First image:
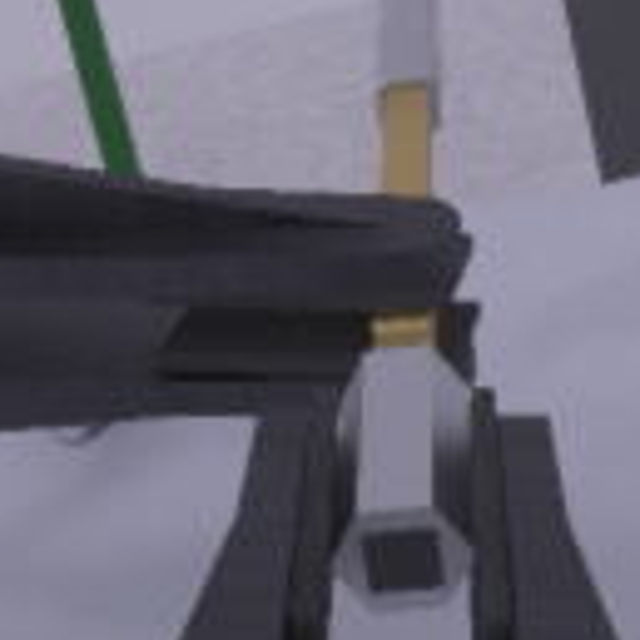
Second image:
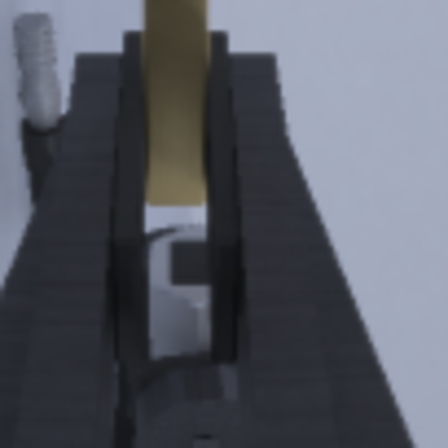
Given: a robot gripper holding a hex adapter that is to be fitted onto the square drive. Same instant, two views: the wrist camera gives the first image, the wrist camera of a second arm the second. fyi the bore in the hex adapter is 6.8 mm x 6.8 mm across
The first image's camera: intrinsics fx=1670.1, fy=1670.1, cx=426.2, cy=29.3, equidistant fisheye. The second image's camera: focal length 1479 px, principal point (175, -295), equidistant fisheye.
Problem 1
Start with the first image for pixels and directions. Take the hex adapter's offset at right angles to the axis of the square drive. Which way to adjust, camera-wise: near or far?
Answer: Far.
